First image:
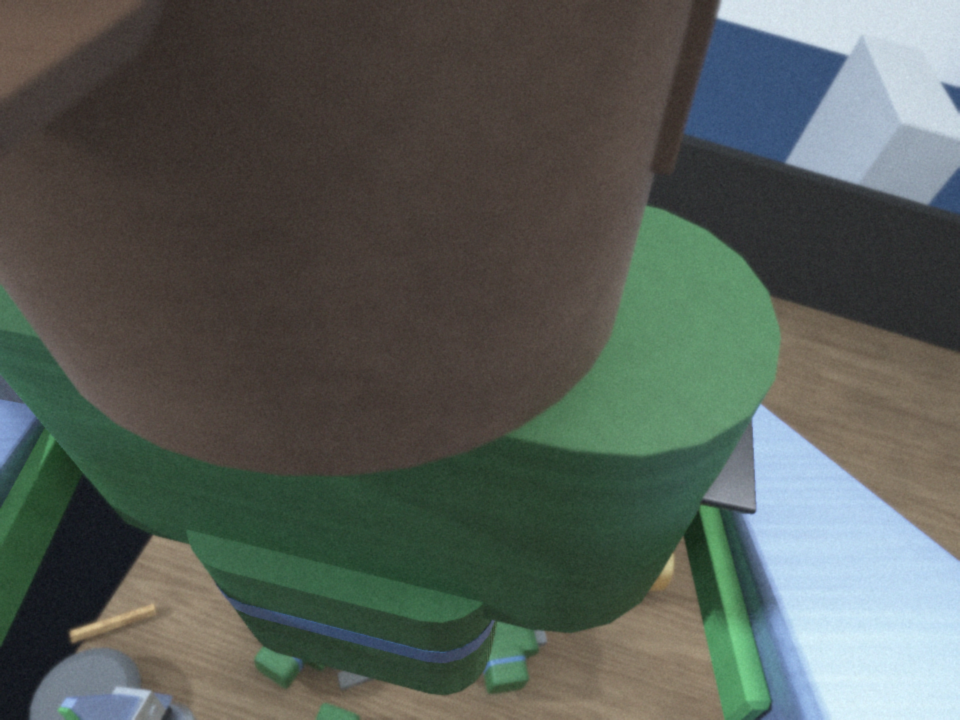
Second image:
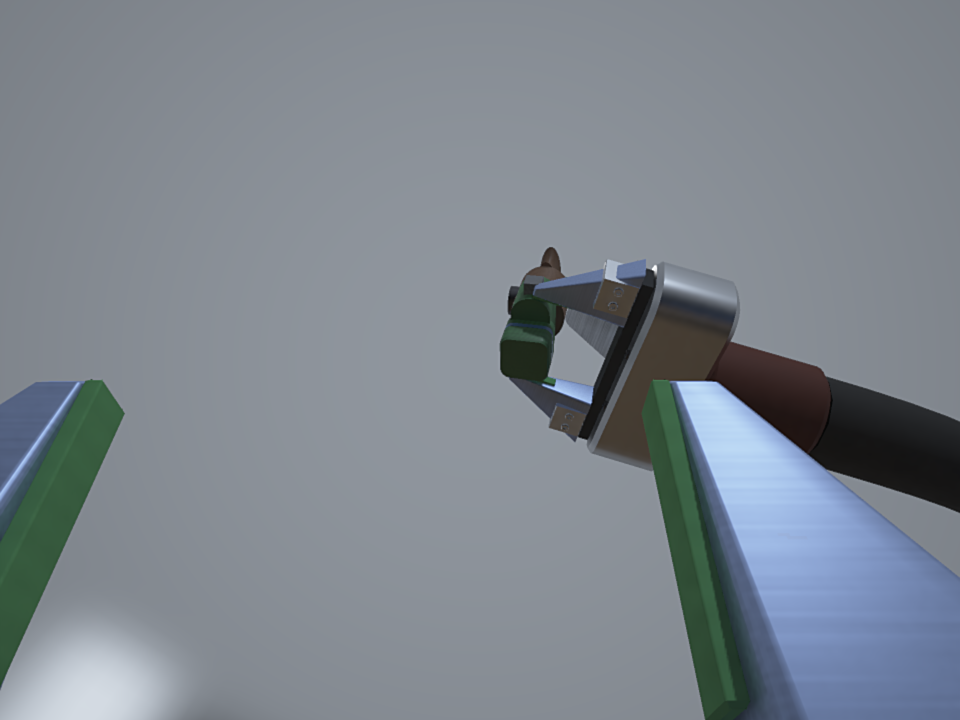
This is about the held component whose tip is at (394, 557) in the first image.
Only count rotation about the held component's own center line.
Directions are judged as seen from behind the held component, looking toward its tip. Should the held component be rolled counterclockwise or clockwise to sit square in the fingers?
Counterclockwise

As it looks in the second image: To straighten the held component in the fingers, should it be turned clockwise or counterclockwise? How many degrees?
Clockwise, 13°

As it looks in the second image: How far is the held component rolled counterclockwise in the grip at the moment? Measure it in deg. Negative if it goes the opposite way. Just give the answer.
13
